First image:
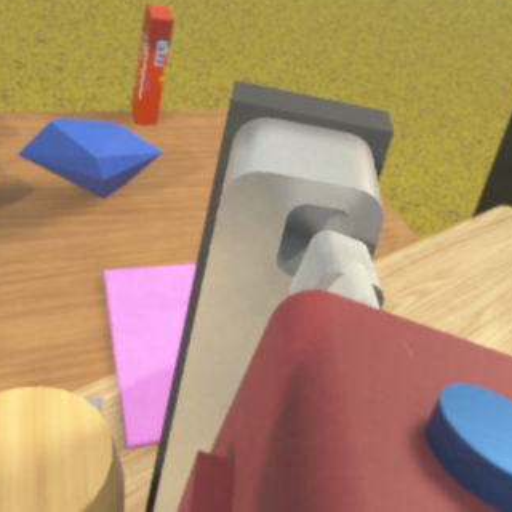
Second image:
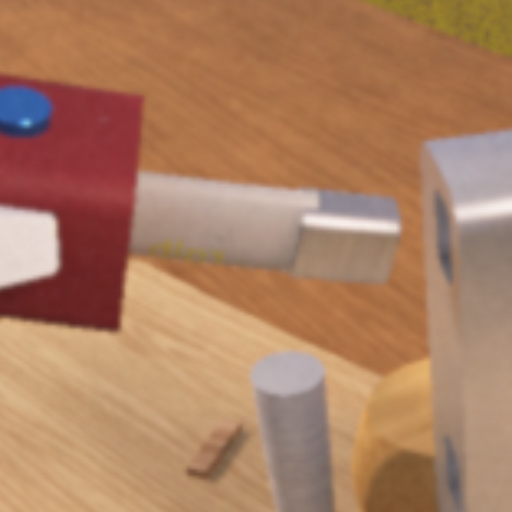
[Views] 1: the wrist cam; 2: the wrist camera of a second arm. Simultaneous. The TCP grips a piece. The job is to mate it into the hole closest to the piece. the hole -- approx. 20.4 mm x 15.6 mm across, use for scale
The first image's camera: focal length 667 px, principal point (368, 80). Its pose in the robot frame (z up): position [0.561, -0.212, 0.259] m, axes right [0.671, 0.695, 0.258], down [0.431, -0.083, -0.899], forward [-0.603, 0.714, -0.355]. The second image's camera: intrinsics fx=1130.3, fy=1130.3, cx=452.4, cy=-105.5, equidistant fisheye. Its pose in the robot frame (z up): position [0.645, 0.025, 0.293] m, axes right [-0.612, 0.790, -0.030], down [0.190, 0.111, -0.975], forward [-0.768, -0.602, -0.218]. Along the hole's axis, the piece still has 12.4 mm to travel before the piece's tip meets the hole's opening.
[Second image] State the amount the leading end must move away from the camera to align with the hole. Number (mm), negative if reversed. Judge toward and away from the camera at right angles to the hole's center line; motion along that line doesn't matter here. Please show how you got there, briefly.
The second image: leading end at (389, 241), hole at (443, 237)
The first image: leading end at (328, 271), hole at (314, 243)
Let g be the gap along the axis, d the offset away from the second image's camera, and s the offset downward in the second image
s ≈ -0.8 mm
In the second image it looks 11.6 mm out along the axis: 0.98 g + 0.18 d = 11.6
In the first image it looks 2.9 mm across the axis (right is positive): -0.96 d + 0.28 s = 2.9
Solving: g = 12.4 mm, d = -3.3 mm
Answer: 3.3

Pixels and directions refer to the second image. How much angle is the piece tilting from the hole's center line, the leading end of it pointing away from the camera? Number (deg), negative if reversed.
7

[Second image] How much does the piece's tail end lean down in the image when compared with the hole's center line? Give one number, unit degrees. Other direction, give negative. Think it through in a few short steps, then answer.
Leading end at (389, 241)
50 mm back along its center line: (157, 216)
If it were straight, that would be at (158, 266)
The difference has a component of 49.2 px up in the image
At about 4.72 px/mm, that's 49.2 / 4.72 = 10.4 mm
Its tail end leans asin(10.4 / 50) = 12° that way, so its leading end points down in the image
Answer: -12

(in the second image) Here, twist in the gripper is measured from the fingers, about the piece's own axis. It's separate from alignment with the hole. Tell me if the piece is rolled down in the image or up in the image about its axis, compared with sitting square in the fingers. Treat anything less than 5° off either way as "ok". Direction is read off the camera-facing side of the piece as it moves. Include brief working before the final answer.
Across its leading end, its midline runs from (381, 270) to (398, 211)
Square in the fingers, that would run from (384, 278) to (395, 203)
So it's rolled about 25° down in the image
Answer: Down

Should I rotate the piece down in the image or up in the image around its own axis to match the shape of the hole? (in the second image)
Up
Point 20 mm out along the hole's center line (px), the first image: (315, 302)
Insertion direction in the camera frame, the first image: [-0.09, -0.39, 0.92]
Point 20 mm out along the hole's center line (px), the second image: (353, 249)
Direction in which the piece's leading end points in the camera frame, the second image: [0.95, 0.16, 0.27]
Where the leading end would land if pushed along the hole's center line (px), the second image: (445, 233)
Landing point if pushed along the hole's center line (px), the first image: (326, 236)

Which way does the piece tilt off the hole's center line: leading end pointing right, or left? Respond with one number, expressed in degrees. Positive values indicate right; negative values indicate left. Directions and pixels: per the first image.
-4
